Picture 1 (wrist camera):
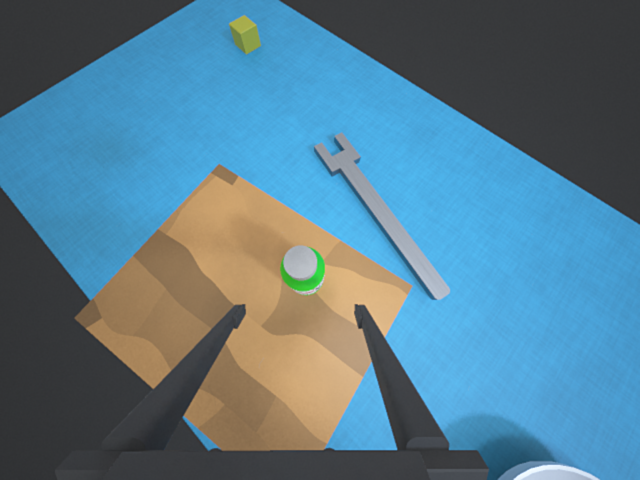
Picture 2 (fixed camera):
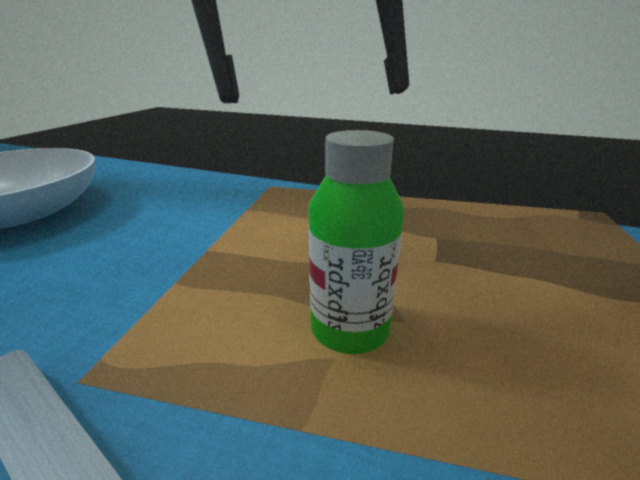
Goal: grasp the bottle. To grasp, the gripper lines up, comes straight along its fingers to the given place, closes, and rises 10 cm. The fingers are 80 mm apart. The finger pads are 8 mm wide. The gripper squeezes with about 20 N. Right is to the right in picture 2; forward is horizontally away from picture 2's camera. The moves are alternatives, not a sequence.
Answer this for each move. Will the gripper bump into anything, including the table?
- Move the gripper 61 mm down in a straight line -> No
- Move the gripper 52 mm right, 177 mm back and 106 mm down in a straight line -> Yes
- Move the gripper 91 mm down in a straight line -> No
